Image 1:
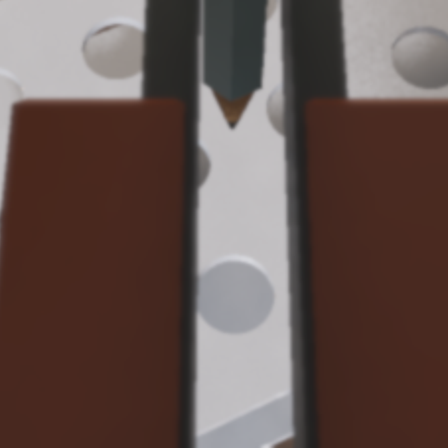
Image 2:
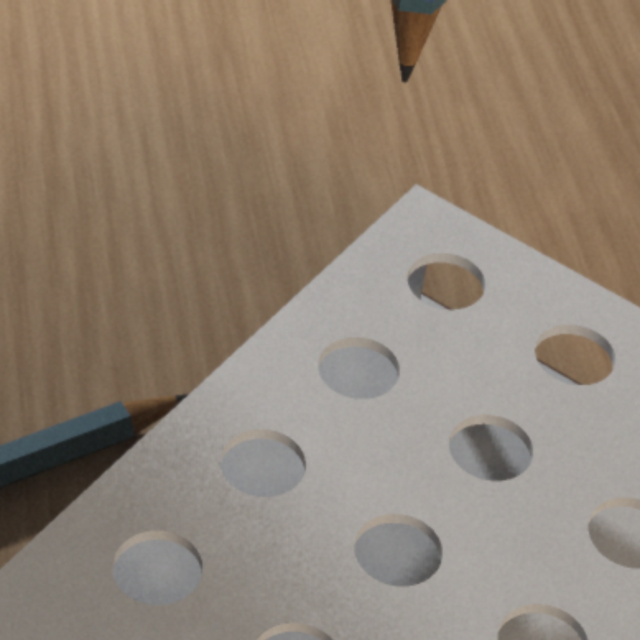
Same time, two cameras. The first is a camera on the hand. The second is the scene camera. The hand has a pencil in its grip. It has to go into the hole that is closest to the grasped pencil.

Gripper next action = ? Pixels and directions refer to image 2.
It's lined up and straight, so push it straight in.
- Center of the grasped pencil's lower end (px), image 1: [232, 126]
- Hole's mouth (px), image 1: [234, 293]
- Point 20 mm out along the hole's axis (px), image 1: [235, 249]
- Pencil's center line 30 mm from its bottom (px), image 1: [235, 17]
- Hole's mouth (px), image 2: [358, 367]
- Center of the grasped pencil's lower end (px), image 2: [404, 80]
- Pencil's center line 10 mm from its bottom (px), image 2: [412, 28]
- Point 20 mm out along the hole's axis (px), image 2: [370, 291]
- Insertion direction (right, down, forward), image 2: [-0.05, 0.64, 0.76]
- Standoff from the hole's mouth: 65.9 mm
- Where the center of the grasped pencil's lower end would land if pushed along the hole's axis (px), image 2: [361, 363]
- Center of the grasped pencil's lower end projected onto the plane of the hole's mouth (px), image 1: [229, 297]
